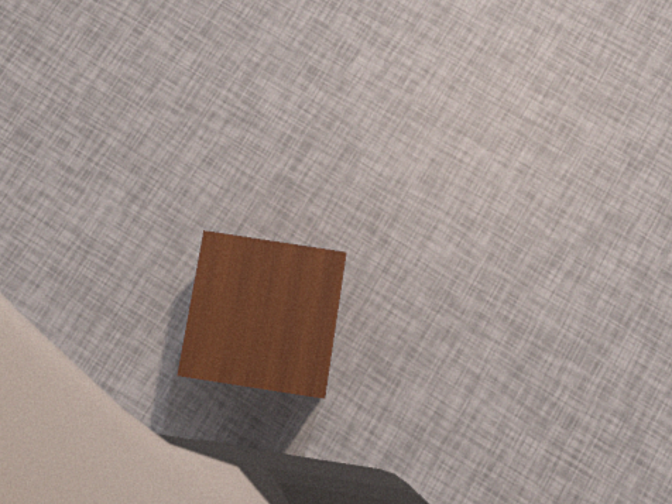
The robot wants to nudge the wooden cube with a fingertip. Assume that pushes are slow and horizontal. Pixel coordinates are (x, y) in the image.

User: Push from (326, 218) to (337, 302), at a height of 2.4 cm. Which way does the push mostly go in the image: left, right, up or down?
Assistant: down

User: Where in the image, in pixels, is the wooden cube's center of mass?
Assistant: (266, 318)

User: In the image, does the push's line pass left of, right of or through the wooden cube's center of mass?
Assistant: Right of it

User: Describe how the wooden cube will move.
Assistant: It slides, and turns clockwise by about 25° (seen from above).
